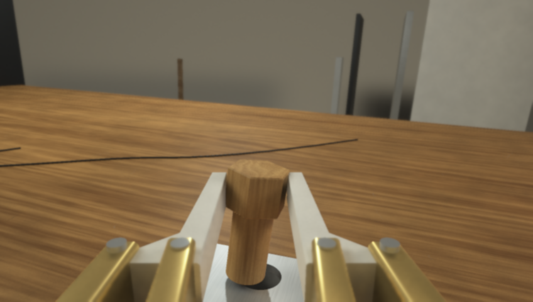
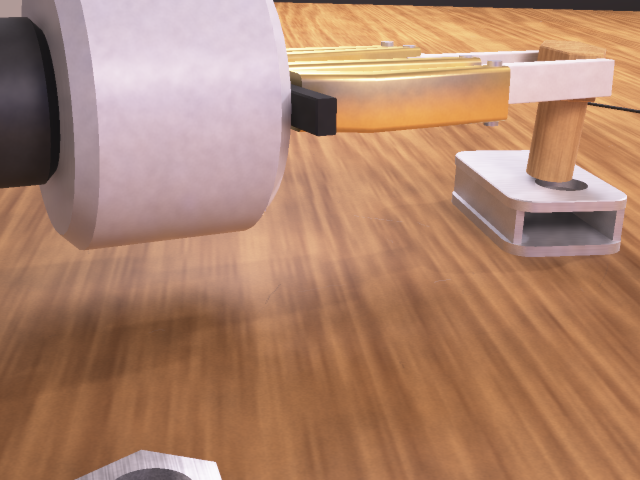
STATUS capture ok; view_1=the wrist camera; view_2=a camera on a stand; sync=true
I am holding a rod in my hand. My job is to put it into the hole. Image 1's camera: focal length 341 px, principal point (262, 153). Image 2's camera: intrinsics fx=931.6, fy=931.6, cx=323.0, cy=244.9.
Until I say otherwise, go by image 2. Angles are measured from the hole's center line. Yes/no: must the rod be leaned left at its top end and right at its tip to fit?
yes
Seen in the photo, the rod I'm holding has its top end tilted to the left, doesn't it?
No
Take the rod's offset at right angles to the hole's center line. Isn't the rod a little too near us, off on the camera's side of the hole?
No
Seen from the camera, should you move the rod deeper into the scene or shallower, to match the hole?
Shallower
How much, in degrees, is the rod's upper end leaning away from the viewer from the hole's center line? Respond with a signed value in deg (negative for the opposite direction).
-4
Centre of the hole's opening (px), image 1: (259, 275)
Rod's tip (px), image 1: (245, 272)
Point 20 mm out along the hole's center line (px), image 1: (261, 234)
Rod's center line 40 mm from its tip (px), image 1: (257, 185)
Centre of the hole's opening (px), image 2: (561, 183)
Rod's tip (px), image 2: (549, 174)
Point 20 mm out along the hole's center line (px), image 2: (567, 129)
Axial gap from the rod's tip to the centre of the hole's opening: 2.0 mm
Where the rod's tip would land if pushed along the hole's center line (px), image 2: (548, 179)
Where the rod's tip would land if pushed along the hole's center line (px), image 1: (245, 276)
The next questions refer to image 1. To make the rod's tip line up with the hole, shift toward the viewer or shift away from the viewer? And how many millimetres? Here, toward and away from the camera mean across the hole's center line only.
Away, 1.0 mm
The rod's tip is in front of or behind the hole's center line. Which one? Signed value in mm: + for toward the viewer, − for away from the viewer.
1.0
